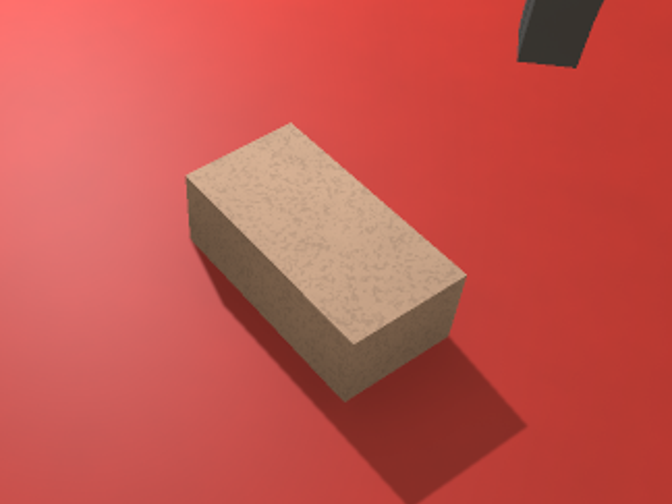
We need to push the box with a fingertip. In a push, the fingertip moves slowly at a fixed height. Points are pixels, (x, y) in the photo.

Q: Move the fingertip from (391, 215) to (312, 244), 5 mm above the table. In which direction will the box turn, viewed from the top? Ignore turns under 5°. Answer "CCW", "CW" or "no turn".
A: CCW
